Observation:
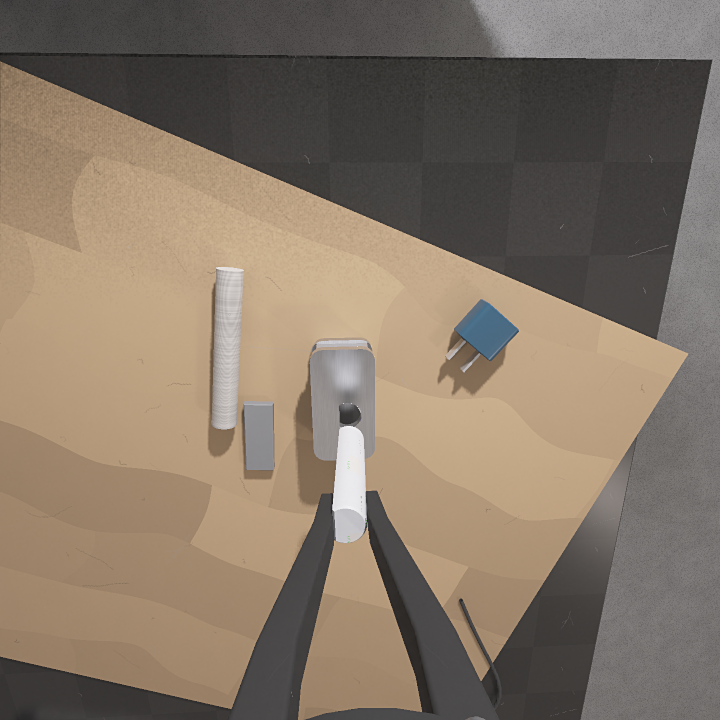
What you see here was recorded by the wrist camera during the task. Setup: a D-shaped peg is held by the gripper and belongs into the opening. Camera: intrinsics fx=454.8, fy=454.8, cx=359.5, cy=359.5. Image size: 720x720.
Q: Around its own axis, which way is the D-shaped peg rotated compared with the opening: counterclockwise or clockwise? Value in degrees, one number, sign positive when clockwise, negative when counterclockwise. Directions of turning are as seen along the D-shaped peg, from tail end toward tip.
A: -1

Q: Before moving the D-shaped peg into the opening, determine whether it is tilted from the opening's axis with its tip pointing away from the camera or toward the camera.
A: away

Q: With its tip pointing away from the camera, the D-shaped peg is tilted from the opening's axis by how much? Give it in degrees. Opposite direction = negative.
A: 3

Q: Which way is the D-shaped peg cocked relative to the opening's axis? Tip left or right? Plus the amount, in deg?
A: right, 2°

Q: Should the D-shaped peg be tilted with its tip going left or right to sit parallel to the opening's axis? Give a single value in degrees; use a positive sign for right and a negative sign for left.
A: -2

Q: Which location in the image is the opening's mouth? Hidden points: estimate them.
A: (347, 416)

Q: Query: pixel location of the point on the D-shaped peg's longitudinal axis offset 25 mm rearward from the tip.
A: (347, 461)

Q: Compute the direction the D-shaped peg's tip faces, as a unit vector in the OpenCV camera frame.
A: [-0.01, -0.26, 0.97]

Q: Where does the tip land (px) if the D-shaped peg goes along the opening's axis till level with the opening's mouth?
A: (347, 416)

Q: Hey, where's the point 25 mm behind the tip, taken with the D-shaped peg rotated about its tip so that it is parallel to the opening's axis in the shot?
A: (350, 464)
